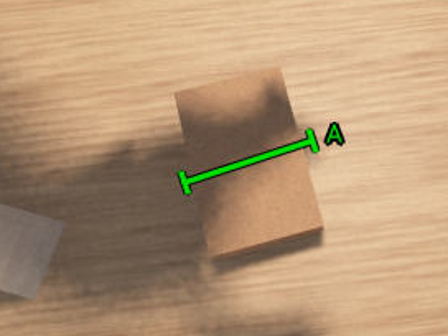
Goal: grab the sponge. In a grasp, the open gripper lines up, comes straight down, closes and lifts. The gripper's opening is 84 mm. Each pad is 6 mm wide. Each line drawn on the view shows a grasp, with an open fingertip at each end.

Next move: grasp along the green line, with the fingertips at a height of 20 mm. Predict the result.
It's held firmly, and lifts cleanly.
